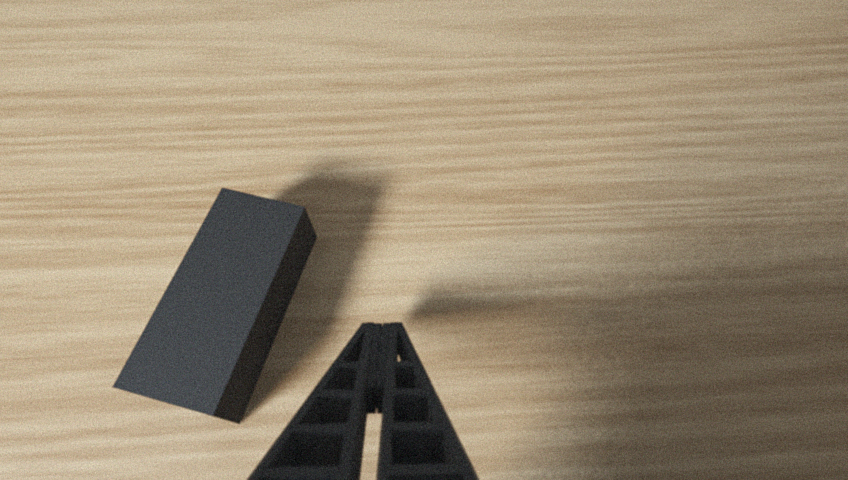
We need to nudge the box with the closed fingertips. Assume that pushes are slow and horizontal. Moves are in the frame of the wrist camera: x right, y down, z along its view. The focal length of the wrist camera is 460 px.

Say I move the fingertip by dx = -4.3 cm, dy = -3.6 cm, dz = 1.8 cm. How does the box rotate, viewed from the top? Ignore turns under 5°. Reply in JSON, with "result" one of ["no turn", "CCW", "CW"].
{"result": "CCW"}

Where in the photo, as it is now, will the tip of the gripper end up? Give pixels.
[263, 221]
